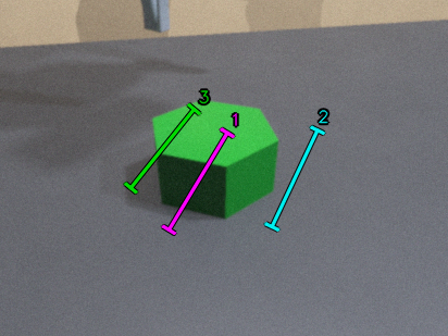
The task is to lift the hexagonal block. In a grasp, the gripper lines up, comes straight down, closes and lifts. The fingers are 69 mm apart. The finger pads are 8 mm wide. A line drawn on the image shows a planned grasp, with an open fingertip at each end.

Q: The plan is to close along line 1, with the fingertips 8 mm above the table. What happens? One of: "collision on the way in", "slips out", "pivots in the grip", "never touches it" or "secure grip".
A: secure grip
